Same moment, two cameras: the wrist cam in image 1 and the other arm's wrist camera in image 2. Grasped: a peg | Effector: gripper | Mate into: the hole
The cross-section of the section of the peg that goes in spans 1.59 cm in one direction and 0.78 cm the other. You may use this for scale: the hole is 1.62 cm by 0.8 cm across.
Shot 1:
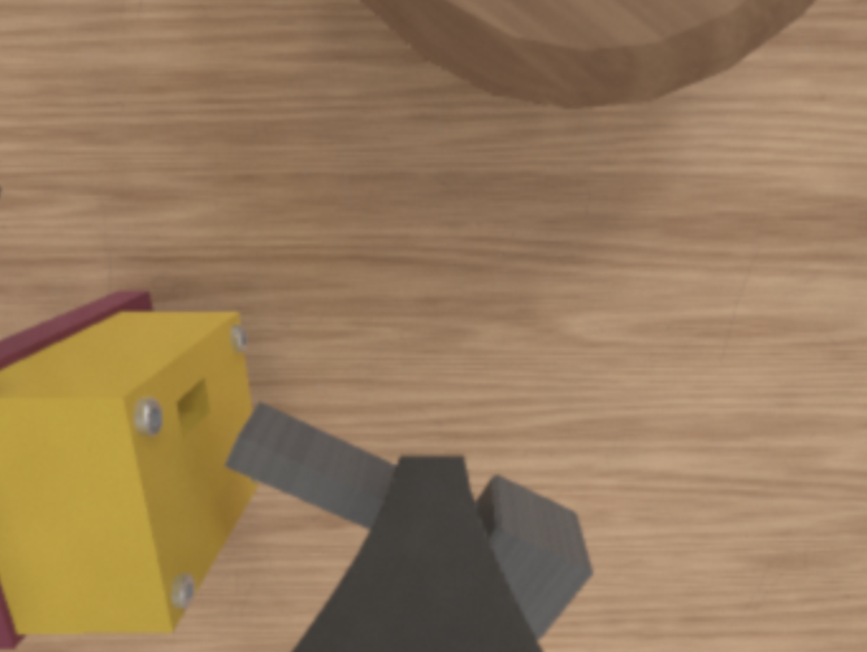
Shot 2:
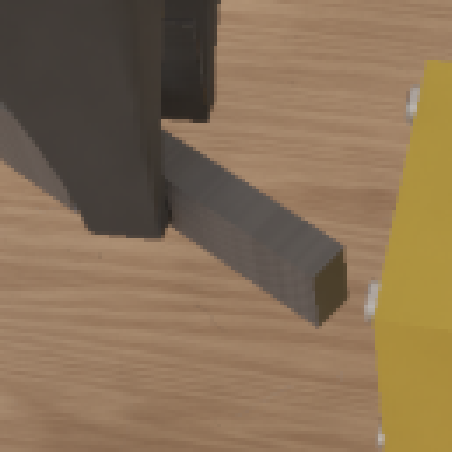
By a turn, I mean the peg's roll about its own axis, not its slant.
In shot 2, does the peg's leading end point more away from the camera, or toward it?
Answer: toward
